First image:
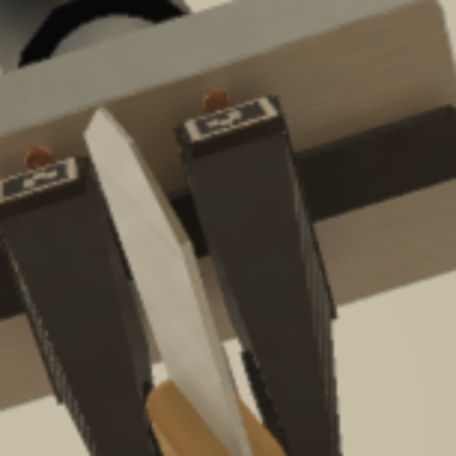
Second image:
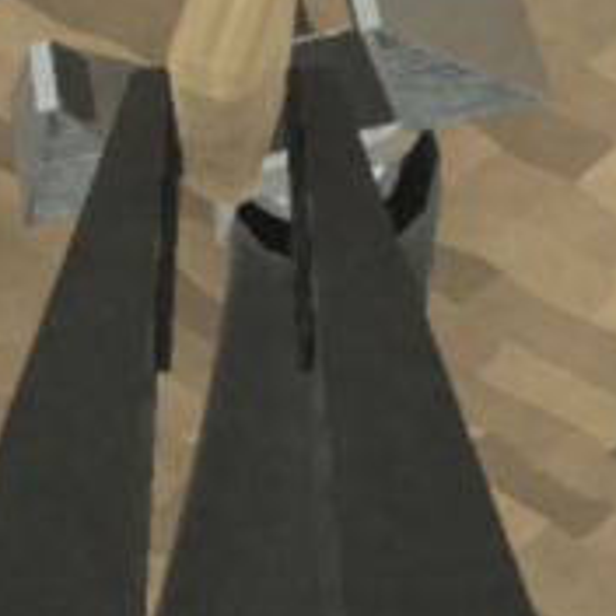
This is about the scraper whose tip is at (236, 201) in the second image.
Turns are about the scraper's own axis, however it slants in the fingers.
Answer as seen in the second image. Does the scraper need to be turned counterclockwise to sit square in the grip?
yes
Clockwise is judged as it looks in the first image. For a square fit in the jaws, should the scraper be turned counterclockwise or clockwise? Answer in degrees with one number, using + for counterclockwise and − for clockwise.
-18
